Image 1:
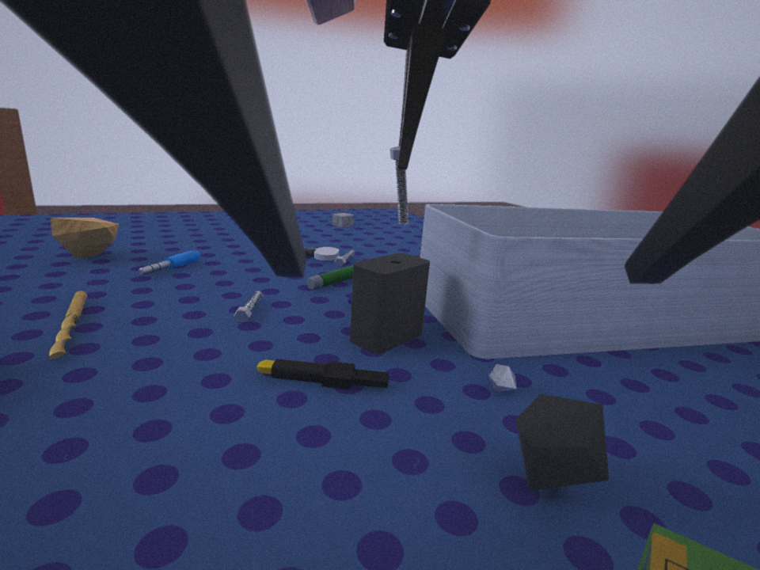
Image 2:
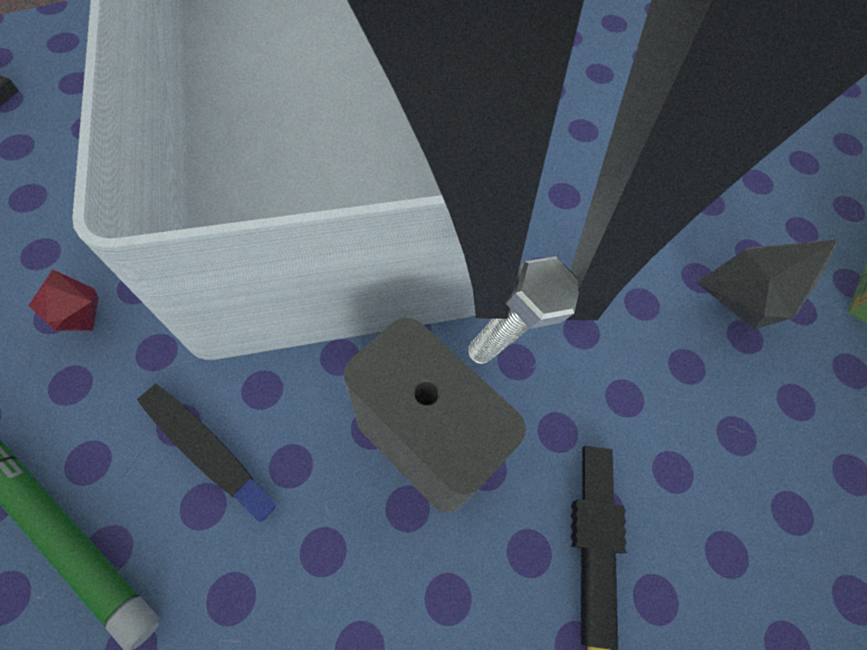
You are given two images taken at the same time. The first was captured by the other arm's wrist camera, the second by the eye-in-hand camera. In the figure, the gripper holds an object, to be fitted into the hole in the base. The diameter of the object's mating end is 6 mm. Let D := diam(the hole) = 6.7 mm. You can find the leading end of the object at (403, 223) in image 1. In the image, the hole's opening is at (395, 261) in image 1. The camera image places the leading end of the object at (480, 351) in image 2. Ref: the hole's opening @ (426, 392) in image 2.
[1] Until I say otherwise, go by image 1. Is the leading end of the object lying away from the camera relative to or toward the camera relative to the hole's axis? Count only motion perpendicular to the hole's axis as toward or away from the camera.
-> toward

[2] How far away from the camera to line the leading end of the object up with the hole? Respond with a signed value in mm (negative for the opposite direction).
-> 10.7

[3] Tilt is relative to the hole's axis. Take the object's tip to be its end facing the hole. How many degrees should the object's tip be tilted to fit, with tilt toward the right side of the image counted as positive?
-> -8°

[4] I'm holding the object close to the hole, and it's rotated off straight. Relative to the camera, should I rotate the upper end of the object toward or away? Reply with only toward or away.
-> away
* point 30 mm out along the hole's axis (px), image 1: (399, 213)
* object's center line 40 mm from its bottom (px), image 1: (399, 152)
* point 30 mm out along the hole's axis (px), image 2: (433, 351)
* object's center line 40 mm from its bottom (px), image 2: (544, 291)
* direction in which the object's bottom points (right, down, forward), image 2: [-0.16, 0.28, 0.95]
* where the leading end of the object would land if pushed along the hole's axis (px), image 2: (466, 387)
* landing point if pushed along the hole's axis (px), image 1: (399, 266)

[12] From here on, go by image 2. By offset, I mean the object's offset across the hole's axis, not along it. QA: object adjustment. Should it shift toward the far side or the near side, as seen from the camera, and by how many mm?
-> Near side, 4.6 mm
